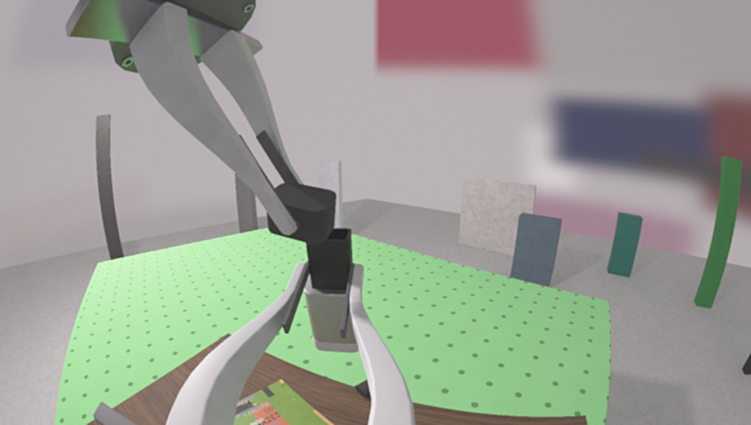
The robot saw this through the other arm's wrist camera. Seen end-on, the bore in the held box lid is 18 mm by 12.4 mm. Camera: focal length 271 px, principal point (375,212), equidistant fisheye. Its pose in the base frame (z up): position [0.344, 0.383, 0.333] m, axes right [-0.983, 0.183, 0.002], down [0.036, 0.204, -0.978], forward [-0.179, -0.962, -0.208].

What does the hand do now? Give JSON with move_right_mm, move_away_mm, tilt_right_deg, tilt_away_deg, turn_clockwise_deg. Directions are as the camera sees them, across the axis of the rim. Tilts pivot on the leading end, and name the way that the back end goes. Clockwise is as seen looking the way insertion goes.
{"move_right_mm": 9.9, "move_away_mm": 4.7, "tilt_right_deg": -5, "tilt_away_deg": 11, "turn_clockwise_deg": -9}

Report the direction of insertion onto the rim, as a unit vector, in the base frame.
[-0.03, -0.14, -0.99]

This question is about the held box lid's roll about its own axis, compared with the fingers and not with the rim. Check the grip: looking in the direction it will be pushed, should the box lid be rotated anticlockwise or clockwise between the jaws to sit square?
It should be rotated anticlockwise between the jaws.

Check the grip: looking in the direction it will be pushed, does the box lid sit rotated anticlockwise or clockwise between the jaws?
It sits rotated clockwise between the jaws.

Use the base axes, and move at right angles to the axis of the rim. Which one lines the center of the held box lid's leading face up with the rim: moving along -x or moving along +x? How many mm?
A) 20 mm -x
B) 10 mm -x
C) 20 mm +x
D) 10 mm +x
B

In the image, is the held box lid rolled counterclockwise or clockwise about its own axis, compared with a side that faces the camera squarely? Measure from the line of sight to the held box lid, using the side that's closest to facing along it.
Clockwise

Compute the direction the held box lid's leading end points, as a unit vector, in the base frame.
[0.07, -0.32, -0.95]

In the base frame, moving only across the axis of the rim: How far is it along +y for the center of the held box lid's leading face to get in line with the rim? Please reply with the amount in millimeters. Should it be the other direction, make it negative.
-5

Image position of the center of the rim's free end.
(328,233)

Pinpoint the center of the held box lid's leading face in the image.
(301,227)

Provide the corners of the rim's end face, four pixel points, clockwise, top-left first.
(311,227), (351,228), (348,240), (304,239)

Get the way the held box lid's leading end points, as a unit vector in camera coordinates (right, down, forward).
[-0.13, 0.86, 0.49]

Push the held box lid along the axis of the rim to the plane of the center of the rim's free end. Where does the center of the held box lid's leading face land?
(303,241)

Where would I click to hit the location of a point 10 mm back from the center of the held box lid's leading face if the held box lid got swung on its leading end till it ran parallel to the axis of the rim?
(298,200)
